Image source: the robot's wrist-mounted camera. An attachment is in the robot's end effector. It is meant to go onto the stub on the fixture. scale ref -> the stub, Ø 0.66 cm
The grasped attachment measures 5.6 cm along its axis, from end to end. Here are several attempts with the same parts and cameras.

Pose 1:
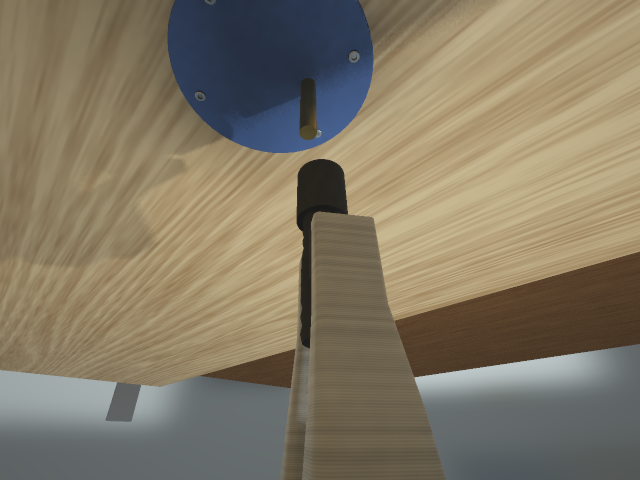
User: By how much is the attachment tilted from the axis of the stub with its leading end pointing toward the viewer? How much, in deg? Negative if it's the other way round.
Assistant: -1

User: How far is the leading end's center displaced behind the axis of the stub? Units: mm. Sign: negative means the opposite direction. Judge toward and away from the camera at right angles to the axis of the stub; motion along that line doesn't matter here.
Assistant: 2

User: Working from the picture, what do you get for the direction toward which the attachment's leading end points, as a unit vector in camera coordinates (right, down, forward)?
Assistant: [-0.01, -0.82, 0.57]

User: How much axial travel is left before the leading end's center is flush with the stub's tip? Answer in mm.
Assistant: 21 mm

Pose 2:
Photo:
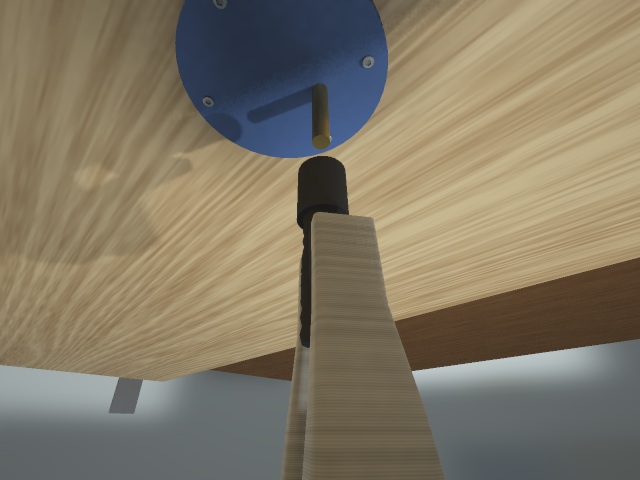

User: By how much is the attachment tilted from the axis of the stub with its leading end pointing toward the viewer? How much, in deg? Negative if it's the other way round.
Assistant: 0

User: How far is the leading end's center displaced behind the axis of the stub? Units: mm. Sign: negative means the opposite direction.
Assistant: 0

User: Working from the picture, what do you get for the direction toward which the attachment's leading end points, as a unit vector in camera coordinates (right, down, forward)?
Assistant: [0.00, -0.84, 0.53]

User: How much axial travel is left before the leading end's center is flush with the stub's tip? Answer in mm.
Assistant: 15 mm

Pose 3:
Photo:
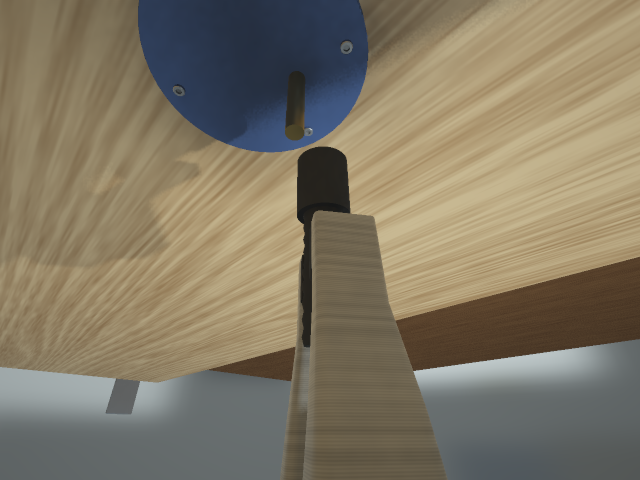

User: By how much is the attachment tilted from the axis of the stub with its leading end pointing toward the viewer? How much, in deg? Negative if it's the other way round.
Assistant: 8

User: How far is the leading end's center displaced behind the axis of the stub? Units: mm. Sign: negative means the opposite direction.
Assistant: 2

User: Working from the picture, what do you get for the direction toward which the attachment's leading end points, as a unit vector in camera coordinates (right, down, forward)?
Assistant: [-0.01, -0.91, 0.41]

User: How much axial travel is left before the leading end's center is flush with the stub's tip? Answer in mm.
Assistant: 12 mm

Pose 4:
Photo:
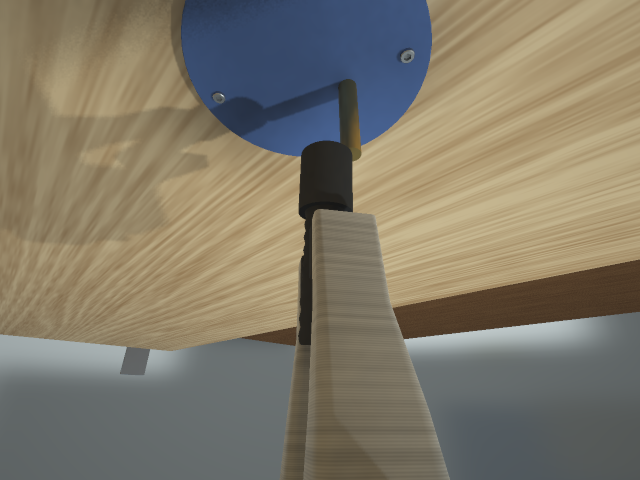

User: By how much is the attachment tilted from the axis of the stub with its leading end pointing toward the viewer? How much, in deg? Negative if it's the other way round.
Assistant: 7

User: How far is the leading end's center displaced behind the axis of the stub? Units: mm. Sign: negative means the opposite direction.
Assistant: -2

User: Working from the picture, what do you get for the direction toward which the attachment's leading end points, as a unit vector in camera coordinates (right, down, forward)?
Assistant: [0.03, -0.94, 0.33]

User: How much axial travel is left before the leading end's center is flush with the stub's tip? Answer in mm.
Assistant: 1 mm

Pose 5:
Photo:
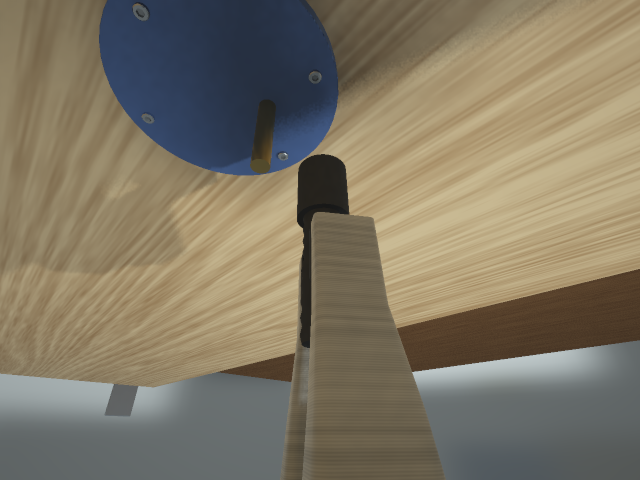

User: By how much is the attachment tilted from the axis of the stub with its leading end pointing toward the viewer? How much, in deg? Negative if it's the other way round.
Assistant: 1

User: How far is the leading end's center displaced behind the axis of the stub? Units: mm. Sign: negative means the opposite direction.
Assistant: 0

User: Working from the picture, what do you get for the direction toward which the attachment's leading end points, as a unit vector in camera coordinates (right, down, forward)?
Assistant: [0.00, -0.86, 0.52]

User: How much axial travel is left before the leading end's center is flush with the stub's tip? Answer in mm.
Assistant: 0 mm

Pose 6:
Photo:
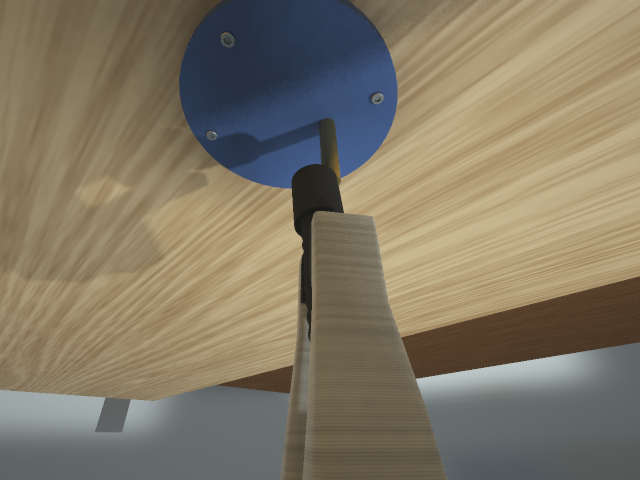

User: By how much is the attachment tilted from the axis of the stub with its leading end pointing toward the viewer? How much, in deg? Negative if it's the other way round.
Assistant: -4

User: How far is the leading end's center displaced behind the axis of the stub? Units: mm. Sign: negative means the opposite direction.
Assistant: -1

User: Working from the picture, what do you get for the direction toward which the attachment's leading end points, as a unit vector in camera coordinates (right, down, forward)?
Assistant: [-0.08, -0.78, 0.62]

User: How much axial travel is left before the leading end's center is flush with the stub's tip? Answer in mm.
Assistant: 1 mm

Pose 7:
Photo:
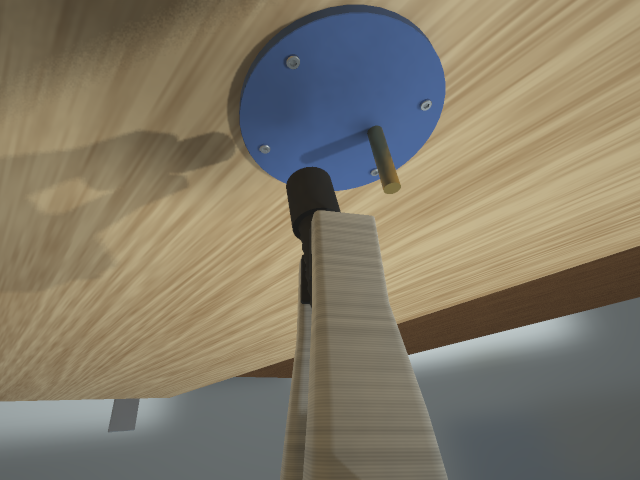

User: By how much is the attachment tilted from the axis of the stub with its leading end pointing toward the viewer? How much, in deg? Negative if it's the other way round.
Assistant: -7

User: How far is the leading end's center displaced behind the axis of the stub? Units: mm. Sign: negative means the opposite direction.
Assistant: -15

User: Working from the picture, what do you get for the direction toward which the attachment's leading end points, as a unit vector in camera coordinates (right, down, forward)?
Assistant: [-0.15, -0.76, 0.63]

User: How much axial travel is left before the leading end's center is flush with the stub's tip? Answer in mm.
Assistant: 1 mm

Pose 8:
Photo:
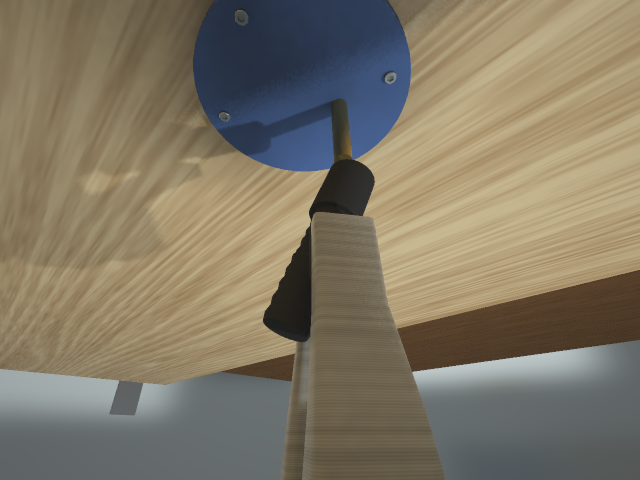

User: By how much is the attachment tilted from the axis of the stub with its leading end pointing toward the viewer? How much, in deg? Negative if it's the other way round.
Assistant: -7

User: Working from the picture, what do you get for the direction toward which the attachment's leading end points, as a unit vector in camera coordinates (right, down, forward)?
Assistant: [0.36, -0.76, 0.54]

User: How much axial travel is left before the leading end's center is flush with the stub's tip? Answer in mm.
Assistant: 8 mm
